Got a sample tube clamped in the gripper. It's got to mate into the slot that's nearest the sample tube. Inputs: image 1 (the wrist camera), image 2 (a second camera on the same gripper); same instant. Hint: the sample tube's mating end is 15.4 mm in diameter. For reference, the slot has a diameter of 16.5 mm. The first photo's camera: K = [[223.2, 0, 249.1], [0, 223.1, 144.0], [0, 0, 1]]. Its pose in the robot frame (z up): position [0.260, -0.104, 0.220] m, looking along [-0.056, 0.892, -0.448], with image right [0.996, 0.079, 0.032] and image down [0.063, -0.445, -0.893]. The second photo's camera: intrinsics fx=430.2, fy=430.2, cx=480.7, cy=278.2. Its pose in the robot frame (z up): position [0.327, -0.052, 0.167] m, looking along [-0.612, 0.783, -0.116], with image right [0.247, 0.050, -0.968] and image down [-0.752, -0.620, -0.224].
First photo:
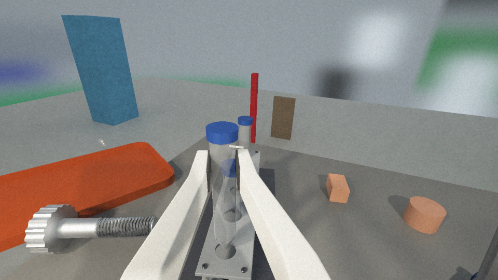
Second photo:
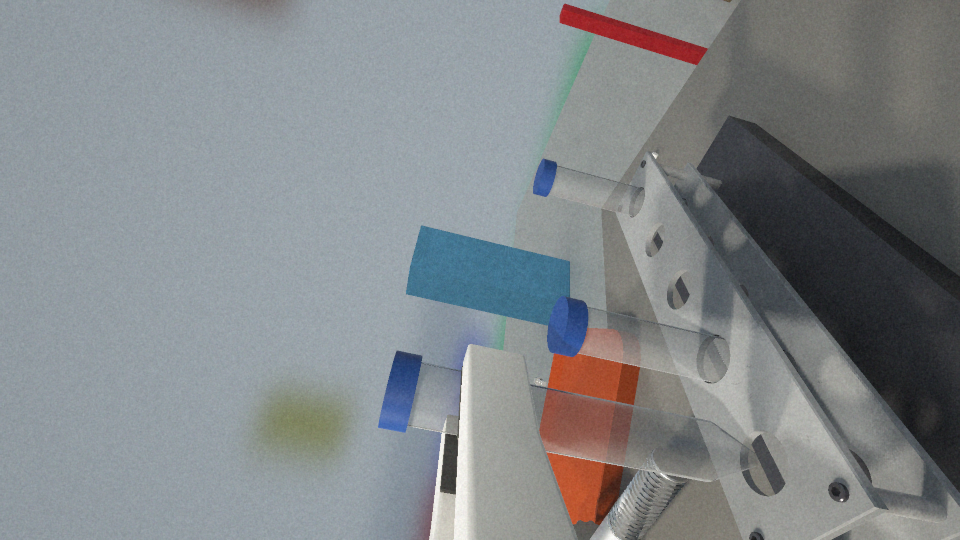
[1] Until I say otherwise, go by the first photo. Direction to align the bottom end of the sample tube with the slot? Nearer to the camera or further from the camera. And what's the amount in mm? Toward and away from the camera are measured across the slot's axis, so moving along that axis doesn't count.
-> Nearer, 0.4 mm
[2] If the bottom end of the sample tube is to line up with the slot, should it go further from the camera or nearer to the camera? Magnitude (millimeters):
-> Nearer, 0.4 mm
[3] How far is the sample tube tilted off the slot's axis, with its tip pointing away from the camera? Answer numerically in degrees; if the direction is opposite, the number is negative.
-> 0
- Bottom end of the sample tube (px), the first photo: (225, 247)
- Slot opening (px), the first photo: (225, 249)
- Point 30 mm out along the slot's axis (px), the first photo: (224, 221)
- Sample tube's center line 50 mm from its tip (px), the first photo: (224, 195)
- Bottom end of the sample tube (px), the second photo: (752, 459)
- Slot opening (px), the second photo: (762, 462)
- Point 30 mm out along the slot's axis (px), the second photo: (659, 442)
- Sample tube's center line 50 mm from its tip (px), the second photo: (577, 425)
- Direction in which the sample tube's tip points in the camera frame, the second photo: [0.97, 0.22, 0.11]
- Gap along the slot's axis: 2.6 mm
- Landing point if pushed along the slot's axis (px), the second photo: (761, 461)
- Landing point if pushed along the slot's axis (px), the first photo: (225, 249)
